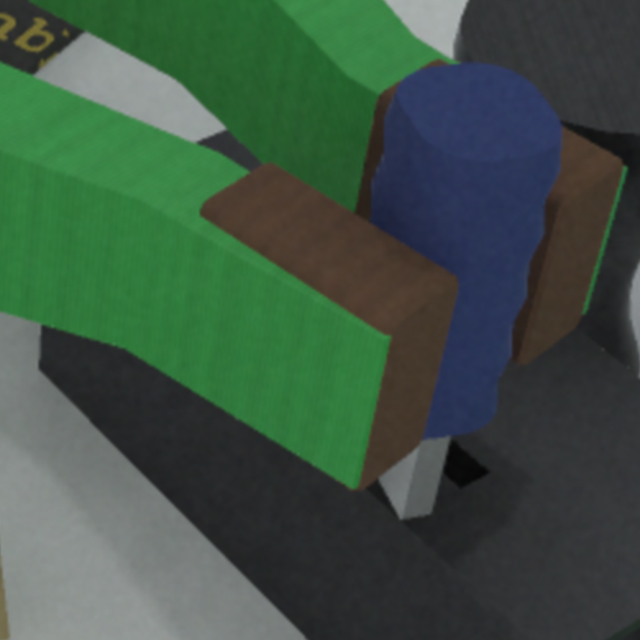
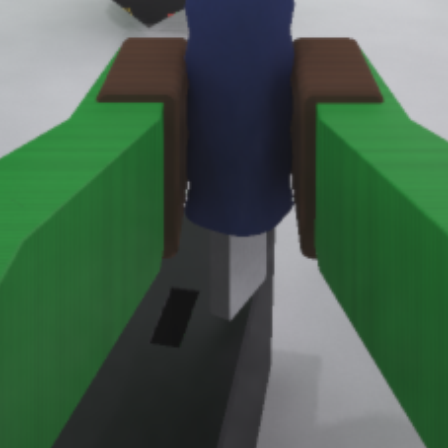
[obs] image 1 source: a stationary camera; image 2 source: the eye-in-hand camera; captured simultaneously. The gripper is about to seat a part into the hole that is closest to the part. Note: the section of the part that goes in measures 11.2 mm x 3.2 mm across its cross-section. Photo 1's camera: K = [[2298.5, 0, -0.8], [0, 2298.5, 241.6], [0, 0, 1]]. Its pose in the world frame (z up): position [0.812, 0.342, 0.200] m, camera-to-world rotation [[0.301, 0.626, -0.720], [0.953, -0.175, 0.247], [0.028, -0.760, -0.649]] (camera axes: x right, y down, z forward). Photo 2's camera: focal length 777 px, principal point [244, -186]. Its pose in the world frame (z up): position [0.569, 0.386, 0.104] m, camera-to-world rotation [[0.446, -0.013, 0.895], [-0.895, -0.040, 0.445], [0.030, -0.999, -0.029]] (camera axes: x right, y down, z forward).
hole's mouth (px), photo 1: [435, 443]
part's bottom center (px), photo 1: [393, 479]
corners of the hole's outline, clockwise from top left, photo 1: [381, 417], [410, 402], [490, 471], [460, 487]
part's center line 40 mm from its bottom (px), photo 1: [464, 172]
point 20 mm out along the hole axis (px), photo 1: [465, 303]
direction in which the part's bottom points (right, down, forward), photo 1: [-0.05, 0.77, 0.64]
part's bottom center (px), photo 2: [239, 296]
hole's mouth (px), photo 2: [175, 315]
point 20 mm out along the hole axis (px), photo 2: [179, 180]
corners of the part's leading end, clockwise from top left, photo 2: [247, 273], [264, 279], [230, 320], [211, 314]
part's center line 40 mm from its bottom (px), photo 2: [240, 26]
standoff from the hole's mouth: 2.2 mm
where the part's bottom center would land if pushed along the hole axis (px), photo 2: [238, 310]
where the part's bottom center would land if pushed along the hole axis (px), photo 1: [390, 494]
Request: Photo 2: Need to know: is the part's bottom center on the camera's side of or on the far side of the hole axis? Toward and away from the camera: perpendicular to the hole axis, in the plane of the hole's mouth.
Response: far side
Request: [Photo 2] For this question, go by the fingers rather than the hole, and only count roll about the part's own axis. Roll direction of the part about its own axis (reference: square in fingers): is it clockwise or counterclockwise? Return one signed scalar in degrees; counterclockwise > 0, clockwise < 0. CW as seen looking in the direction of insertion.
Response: -29
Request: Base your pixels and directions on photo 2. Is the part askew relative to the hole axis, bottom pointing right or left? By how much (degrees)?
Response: right, 1 deg
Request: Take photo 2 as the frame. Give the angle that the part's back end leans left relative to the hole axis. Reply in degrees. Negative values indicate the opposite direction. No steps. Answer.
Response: 1
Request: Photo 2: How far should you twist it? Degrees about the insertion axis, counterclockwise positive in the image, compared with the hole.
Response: +19
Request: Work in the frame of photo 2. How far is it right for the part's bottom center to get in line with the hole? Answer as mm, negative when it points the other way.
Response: -9.3
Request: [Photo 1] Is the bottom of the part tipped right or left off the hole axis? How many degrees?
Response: left, 1 deg
